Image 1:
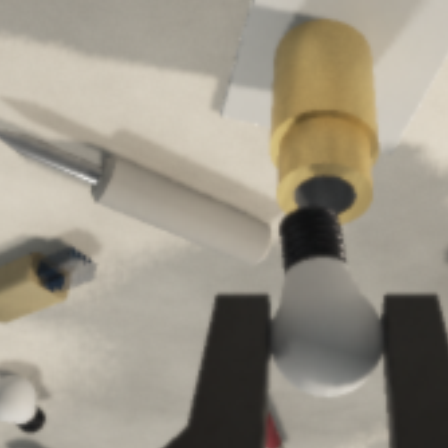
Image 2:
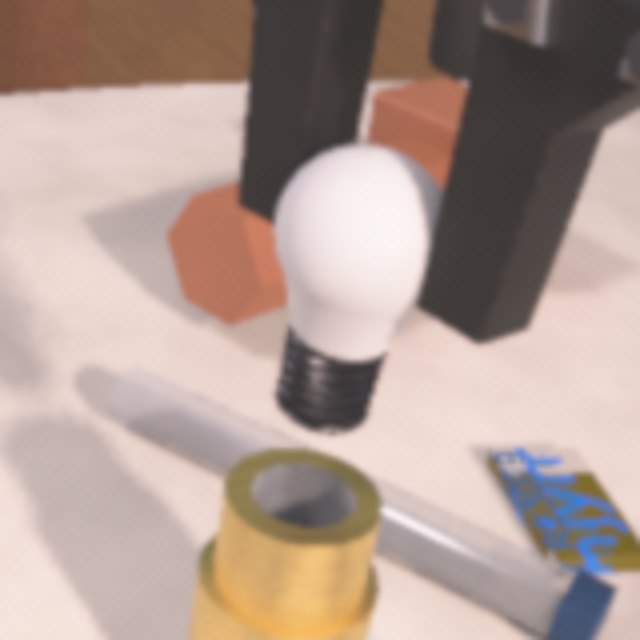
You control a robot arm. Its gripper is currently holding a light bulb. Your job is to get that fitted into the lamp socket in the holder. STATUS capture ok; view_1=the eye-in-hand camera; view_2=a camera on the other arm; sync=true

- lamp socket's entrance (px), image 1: (324, 196)
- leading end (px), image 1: (309, 223)
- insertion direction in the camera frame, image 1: [0.00, -0.79, 0.61]
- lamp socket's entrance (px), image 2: (304, 494)
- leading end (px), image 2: (320, 404)
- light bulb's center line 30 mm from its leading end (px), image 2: (375, 193)
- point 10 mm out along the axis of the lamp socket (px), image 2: (316, 427)
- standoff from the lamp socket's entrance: 10.1 mm
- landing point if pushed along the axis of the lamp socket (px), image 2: (308, 471)
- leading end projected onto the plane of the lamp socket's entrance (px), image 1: (309, 184)
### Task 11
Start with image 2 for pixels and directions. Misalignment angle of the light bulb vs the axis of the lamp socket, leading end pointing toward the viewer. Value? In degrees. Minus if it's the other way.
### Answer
-6.8
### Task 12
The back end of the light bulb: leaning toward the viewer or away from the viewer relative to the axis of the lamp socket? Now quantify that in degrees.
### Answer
toward, 6.8°
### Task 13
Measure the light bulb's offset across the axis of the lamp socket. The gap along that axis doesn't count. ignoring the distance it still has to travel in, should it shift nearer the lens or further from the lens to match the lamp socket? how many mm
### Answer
nearer the lens, 5.0 mm
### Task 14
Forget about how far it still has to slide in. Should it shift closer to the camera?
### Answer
Yes
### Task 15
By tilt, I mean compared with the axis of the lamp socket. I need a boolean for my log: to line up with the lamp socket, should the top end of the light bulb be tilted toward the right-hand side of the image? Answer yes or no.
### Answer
no
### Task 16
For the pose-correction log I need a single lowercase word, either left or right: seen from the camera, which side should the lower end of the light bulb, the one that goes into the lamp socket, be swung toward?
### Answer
right
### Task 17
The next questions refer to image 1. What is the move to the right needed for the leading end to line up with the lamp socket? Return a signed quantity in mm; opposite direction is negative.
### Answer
3.2
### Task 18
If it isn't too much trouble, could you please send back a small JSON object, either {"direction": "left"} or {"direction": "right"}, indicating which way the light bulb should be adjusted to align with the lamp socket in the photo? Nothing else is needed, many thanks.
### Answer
{"direction": "right"}
